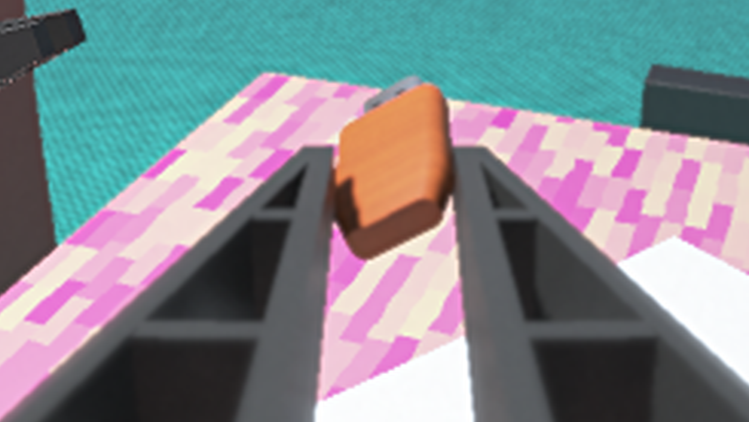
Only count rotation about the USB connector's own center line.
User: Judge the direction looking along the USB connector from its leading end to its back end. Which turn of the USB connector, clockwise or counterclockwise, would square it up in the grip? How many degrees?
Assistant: 31 degrees counterclockwise
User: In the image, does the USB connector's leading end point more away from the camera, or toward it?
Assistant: Away
